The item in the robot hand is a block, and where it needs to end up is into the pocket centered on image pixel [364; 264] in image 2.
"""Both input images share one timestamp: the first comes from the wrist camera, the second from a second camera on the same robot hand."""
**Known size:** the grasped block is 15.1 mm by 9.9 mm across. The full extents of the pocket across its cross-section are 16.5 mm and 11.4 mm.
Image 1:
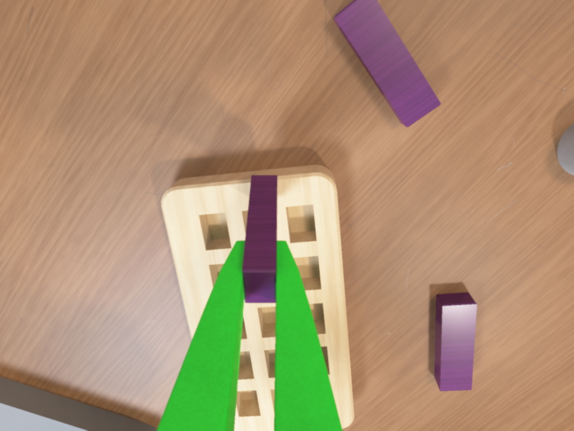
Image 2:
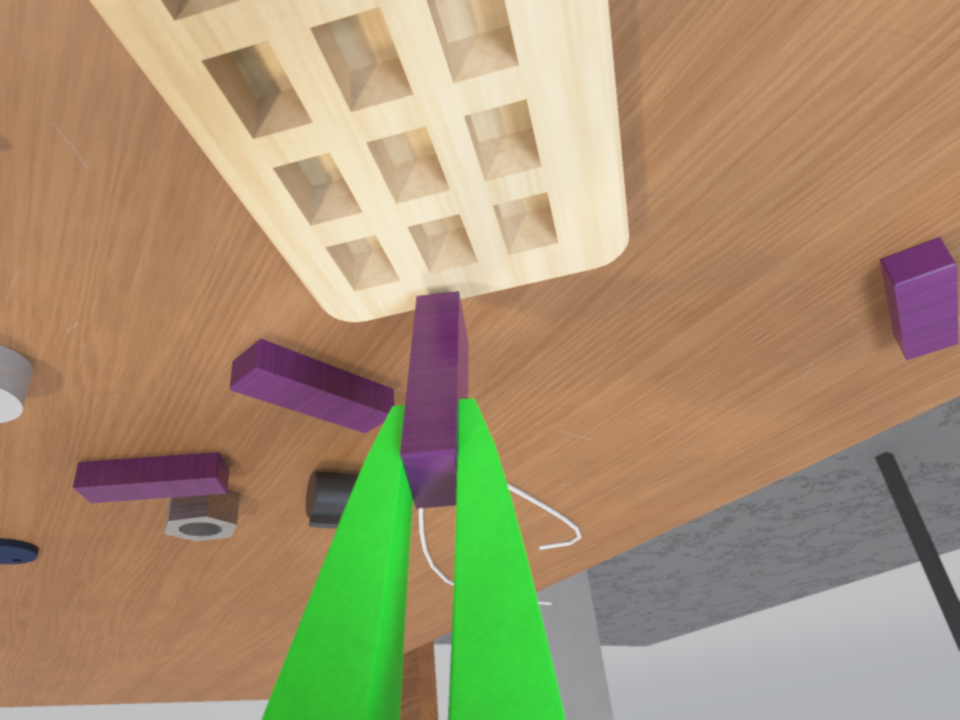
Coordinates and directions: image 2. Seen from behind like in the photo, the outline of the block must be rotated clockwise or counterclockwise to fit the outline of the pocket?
counterclockwise
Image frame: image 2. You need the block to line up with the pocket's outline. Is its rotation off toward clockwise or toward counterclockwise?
It's off toward clockwise.
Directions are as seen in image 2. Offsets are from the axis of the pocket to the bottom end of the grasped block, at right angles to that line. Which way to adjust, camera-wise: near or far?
Near.
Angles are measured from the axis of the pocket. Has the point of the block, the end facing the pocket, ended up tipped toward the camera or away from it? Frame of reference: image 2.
Away from it
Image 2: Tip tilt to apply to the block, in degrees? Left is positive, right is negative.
+6°
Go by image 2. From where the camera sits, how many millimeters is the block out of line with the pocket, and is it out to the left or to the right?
17 mm, to the right
